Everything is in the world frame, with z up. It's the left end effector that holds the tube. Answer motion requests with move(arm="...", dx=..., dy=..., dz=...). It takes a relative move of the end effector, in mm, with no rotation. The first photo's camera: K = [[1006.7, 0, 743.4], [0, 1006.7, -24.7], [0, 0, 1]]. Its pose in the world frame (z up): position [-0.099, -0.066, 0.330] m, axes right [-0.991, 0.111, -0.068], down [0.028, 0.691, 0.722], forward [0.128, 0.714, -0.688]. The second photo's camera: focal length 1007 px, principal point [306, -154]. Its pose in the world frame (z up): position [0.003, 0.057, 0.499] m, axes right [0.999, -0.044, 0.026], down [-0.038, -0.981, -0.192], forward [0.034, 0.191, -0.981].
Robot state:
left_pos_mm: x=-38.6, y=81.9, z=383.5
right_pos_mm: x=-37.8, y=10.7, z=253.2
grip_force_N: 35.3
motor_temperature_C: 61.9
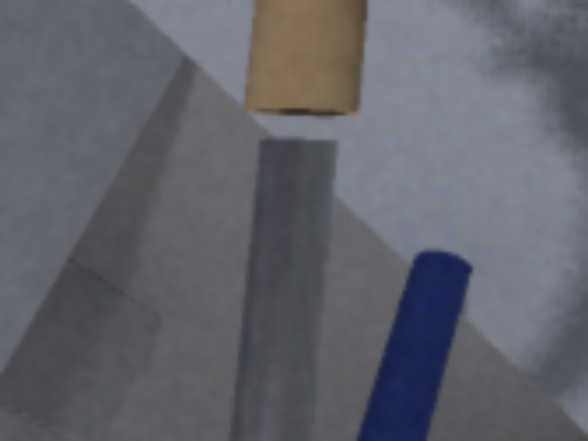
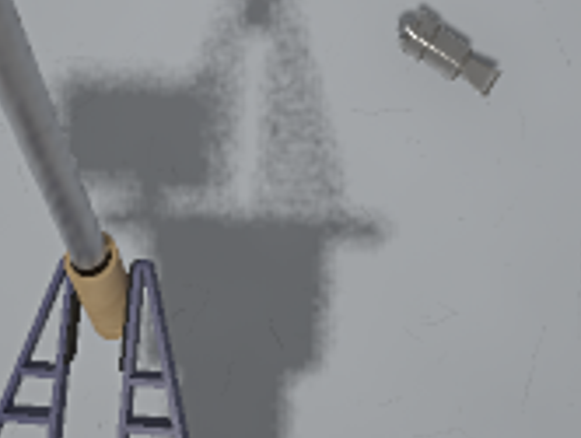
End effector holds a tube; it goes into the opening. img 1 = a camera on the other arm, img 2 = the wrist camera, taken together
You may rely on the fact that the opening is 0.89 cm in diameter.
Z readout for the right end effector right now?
253.2
